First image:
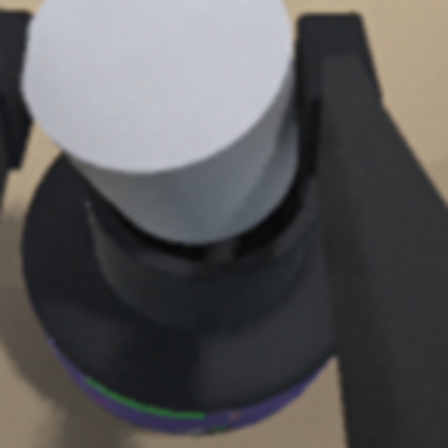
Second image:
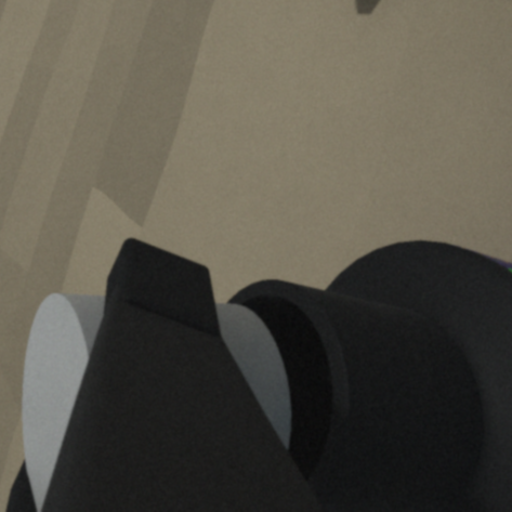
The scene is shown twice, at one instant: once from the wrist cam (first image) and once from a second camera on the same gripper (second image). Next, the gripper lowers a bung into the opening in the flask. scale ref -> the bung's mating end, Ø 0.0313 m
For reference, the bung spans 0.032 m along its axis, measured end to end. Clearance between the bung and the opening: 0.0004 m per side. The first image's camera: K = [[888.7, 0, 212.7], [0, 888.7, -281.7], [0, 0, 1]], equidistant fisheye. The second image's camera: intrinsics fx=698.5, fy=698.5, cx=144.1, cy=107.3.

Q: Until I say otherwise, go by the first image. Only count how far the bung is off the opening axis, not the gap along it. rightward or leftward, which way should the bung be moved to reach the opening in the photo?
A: rightward

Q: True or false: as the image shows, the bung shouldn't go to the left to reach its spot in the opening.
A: True

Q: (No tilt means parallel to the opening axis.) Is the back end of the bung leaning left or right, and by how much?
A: Left, 12°

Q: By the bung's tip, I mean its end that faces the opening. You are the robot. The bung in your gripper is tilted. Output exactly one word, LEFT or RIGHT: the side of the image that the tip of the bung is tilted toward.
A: RIGHT

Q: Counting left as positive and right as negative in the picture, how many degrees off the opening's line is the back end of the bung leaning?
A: 12°
